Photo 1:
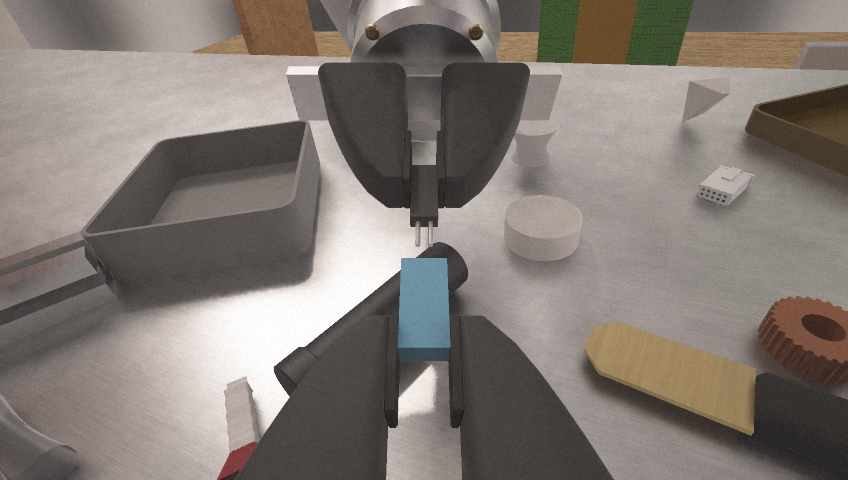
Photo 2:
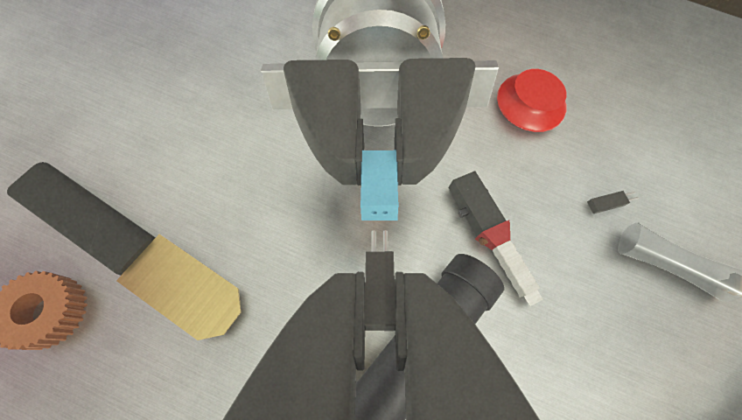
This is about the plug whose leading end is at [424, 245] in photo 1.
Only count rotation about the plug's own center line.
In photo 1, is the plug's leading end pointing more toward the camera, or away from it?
Toward
